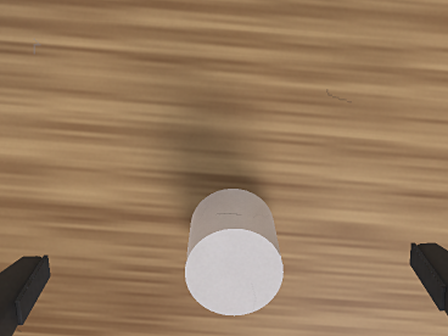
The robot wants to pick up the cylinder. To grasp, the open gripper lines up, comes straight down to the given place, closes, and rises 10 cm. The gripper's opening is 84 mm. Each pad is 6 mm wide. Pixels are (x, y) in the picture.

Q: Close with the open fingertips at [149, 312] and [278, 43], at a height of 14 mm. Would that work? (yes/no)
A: no
